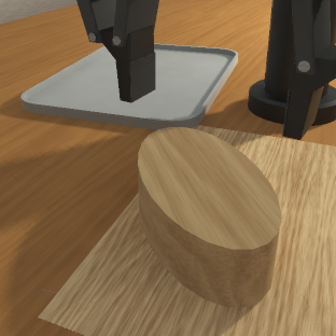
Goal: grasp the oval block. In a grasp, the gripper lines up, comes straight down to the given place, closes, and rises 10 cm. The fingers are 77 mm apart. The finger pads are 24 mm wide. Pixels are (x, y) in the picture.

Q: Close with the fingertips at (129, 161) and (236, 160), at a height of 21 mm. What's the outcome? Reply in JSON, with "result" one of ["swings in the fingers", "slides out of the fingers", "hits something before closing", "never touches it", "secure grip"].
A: {"result": "secure grip"}
